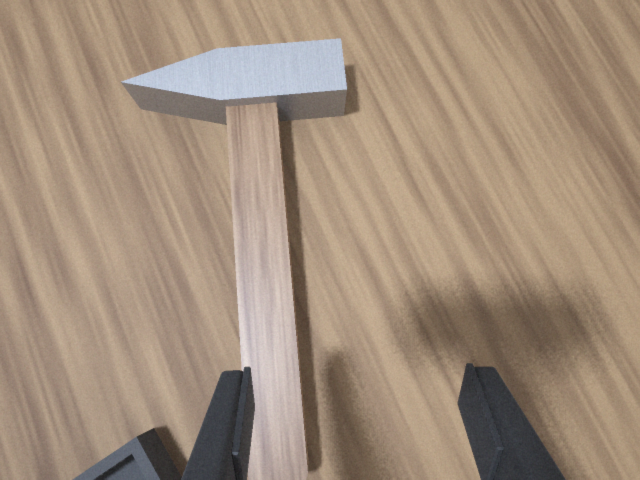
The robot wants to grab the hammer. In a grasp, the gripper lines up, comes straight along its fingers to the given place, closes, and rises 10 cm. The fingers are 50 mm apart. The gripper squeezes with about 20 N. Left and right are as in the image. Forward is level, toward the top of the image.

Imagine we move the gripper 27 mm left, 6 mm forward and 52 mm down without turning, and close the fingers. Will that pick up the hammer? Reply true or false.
false
